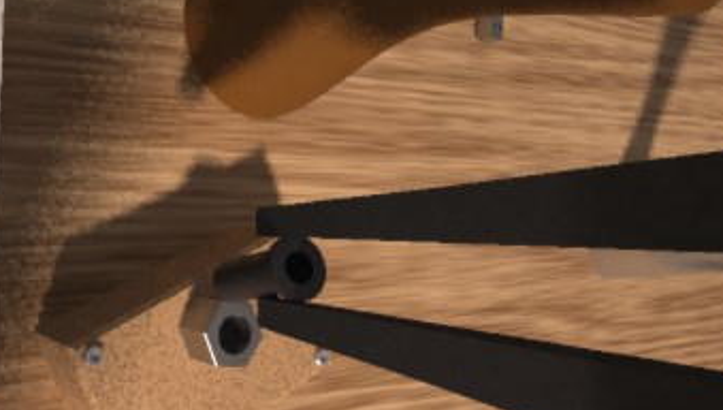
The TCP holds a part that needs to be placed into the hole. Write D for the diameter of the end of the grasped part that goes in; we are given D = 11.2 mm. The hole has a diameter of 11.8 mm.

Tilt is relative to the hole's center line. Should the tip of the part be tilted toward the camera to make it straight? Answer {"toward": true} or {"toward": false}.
{"toward": true}
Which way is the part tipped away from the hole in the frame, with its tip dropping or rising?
dropping
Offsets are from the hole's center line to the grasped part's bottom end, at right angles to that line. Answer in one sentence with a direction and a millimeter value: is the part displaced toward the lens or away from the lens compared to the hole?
It is displaced 16 mm toward the lens.
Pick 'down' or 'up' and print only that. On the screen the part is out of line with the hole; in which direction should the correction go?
down
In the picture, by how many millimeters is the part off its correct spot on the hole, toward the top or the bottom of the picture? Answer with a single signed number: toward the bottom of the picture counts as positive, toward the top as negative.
-14 mm
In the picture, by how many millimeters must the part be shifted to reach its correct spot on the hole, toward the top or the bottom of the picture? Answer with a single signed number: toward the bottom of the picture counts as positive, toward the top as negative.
+14 mm
